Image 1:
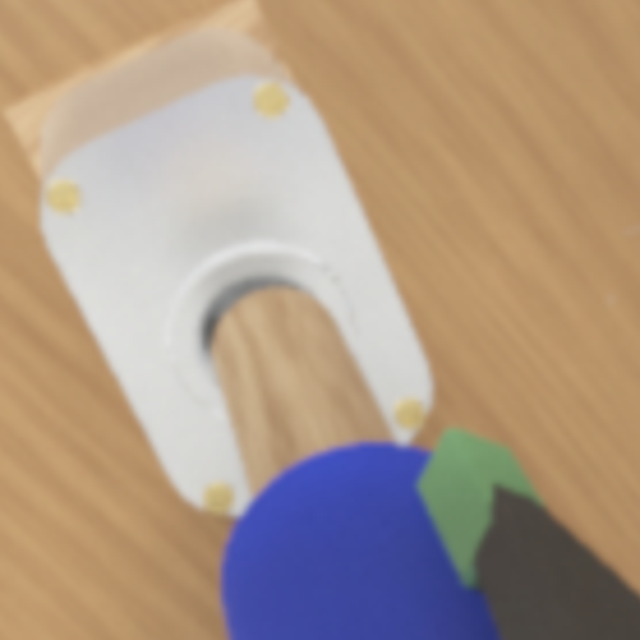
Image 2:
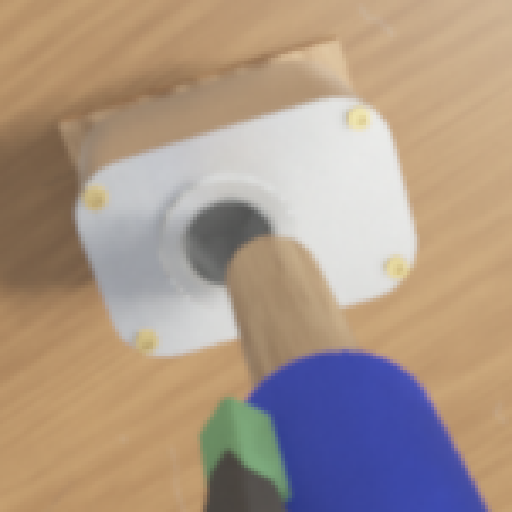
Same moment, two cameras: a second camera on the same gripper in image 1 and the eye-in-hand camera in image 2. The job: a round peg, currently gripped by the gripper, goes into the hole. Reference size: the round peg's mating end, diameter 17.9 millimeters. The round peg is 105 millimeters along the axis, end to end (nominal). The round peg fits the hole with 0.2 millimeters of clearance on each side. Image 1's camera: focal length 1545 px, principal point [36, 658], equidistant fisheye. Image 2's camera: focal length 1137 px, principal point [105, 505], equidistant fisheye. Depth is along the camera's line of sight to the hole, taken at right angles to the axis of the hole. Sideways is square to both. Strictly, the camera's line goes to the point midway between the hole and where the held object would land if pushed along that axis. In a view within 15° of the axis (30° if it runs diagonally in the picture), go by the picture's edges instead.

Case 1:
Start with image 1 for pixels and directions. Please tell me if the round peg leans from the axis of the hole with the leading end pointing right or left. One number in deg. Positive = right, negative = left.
0
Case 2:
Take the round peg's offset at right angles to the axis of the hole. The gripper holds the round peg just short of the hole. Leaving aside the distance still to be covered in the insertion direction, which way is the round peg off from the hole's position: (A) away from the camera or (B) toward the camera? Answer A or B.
B
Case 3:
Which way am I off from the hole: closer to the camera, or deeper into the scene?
Closer to the camera.
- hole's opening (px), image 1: [263, 339]
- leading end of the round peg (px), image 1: [277, 349]
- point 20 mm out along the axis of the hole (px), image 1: [283, 389]
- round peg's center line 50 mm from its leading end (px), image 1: [342, 515]
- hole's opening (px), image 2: [230, 246]
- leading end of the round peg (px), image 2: [273, 281]
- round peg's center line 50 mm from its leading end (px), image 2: [318, 403]
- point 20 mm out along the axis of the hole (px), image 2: [241, 281]
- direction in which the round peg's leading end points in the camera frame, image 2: [0.00, -0.53, 0.85]
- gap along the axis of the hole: 20.2 mm
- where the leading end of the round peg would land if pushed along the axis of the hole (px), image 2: [260, 245]
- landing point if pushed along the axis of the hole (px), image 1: [258, 301]
